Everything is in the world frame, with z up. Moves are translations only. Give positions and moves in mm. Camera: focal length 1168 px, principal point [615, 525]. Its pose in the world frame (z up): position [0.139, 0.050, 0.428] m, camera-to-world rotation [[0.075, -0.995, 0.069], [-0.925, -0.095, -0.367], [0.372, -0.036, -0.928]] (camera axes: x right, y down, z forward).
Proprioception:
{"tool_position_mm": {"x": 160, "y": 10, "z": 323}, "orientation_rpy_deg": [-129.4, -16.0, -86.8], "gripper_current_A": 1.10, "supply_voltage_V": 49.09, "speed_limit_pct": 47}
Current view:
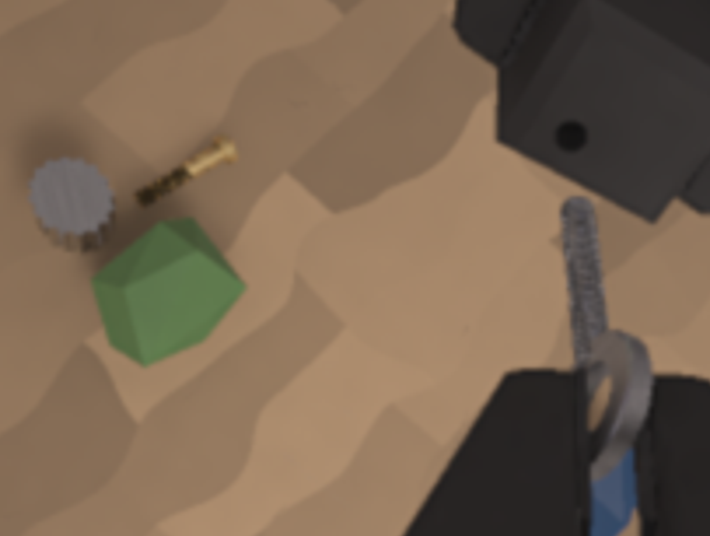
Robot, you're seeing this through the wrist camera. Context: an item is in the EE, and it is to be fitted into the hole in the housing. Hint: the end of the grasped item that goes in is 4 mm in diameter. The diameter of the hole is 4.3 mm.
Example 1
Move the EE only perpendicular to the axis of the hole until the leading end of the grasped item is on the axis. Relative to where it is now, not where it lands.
{"x": -1, "y": -1, "z": -2}
